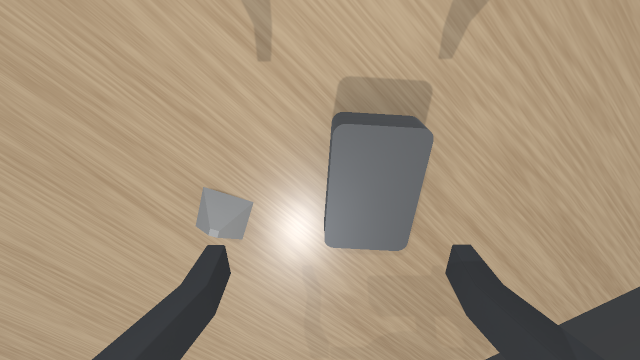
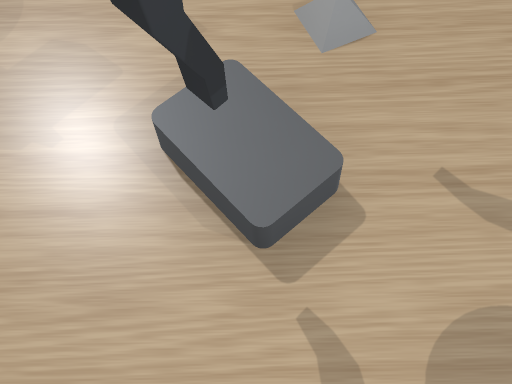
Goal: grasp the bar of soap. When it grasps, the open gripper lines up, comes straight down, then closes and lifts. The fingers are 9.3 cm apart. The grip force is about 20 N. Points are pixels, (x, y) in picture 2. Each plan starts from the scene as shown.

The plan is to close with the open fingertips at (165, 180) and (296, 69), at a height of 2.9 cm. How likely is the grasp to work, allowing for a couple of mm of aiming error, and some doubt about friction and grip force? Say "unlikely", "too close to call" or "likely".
unlikely

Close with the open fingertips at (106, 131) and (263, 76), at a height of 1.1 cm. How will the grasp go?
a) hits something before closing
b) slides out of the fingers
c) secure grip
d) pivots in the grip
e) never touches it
b

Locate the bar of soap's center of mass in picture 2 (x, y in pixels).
(246, 150)

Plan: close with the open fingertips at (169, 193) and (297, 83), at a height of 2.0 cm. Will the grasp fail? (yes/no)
no

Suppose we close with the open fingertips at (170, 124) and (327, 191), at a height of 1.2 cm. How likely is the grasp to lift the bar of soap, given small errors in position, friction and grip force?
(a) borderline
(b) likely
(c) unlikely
c

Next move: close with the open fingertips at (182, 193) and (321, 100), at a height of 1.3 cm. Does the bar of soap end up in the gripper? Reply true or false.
true

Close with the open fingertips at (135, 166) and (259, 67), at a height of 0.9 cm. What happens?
It's held firmly, and lifts cleanly.

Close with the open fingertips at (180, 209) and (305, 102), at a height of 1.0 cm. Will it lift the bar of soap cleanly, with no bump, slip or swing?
Yes.

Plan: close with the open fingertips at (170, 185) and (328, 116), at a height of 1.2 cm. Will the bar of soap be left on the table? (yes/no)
no

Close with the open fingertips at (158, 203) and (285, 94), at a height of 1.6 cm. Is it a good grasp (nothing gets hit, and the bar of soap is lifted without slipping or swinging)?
Yes
